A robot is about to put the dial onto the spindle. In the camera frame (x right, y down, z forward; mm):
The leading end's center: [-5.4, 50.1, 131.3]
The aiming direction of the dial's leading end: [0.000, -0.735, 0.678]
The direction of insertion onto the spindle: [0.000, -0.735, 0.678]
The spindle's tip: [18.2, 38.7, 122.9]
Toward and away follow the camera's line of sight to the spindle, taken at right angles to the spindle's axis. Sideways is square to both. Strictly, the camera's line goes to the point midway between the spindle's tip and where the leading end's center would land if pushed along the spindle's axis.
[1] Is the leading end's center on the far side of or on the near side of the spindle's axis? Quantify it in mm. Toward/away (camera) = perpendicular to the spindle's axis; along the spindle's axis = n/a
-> 12.6 mm to the far side
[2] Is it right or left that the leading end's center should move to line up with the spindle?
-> right
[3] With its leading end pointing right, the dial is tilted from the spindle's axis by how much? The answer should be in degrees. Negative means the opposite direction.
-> 0.0
